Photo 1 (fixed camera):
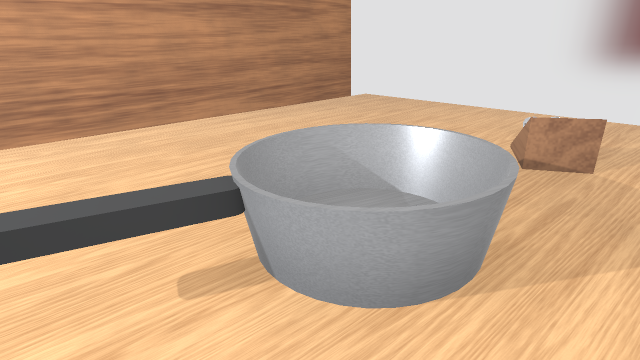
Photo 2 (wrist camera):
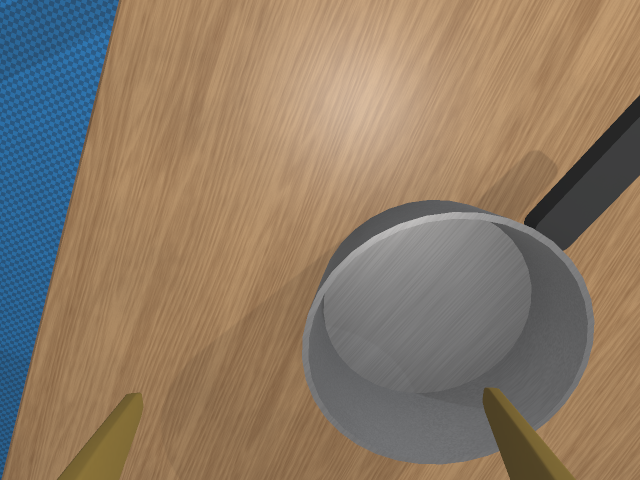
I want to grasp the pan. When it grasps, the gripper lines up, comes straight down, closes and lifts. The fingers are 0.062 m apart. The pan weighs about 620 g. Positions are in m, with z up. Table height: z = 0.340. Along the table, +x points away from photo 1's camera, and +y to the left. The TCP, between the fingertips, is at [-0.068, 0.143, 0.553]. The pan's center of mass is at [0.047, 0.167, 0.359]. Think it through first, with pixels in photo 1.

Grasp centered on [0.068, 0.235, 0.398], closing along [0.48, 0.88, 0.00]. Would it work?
Open fingertips: [211, 138] and [288, 147]
Their height above the table: 0.058 m
Way in: clear.
Between the pads: nothing. They close 0.003 m short of it.
Answer: No.
